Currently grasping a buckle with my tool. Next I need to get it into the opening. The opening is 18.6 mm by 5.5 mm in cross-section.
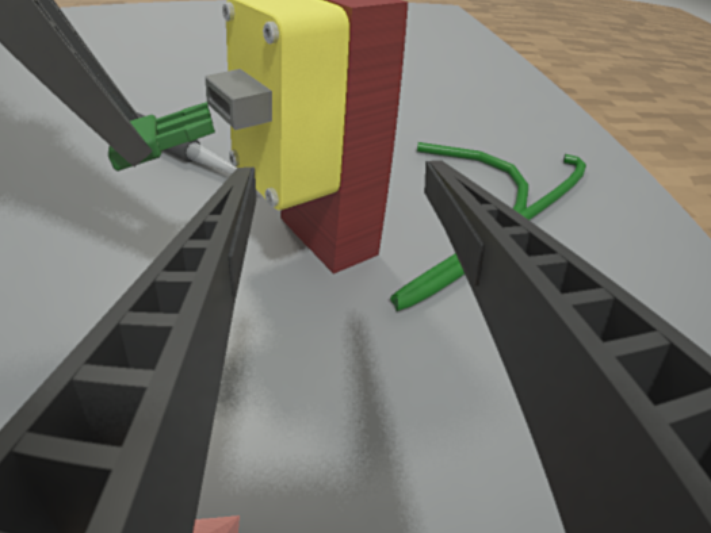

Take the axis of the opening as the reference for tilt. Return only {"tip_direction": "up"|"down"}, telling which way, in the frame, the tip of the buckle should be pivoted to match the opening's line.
{"tip_direction": "down"}

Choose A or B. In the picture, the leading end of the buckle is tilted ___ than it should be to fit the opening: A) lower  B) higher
B

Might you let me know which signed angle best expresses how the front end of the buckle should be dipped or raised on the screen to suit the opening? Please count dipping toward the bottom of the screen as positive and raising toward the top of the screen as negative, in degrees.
+5.5°

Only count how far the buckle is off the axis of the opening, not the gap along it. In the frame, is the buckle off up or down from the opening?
down

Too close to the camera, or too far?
Too far.

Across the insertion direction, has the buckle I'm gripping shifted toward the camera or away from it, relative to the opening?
It has shifted away from the camera.

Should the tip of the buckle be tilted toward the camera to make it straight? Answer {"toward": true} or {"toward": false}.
{"toward": false}
